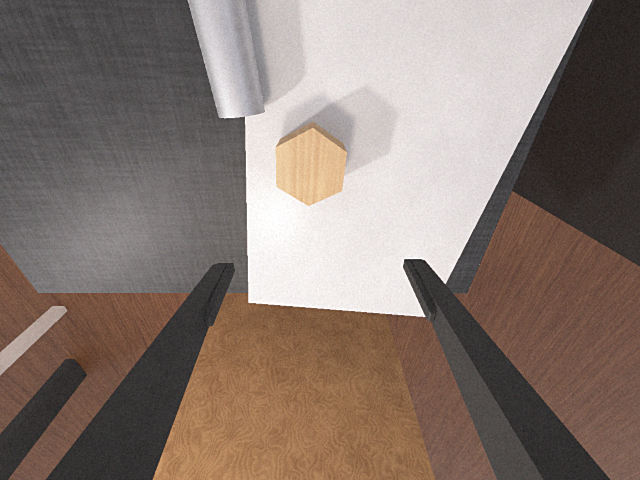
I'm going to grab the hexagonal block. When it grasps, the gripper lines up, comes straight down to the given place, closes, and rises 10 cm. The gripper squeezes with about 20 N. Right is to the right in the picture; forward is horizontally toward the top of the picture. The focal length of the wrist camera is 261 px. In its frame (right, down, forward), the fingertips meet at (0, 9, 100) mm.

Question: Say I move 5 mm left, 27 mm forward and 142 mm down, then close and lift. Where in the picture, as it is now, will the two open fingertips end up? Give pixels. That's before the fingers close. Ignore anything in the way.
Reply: (269, 127) and (351, 125)

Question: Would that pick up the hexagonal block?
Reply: No

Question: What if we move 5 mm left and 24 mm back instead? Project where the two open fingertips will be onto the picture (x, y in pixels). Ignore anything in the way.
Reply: (233, 309) and (383, 306)

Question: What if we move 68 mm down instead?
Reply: (263, 196) and (371, 194)
